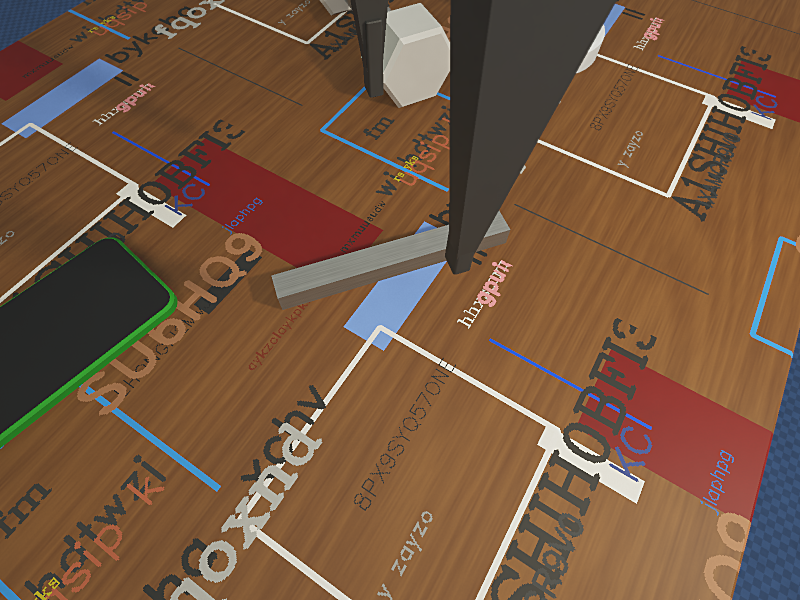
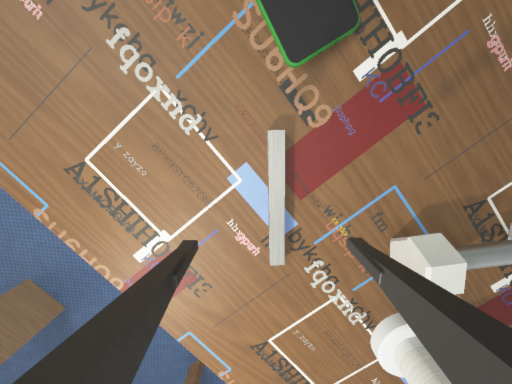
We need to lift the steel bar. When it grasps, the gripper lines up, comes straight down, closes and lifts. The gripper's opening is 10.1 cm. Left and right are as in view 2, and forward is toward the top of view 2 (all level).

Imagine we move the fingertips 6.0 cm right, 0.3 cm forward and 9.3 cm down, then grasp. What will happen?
A finger hits the steel bar on the way in.

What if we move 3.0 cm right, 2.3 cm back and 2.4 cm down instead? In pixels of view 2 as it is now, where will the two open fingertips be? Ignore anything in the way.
(244, 256) and (367, 254)

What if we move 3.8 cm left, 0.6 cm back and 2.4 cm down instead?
(160, 236) and (285, 234)

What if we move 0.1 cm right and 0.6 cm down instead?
(202, 240) and (344, 238)

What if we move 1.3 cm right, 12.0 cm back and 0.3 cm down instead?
(225, 373) and (345, 371)
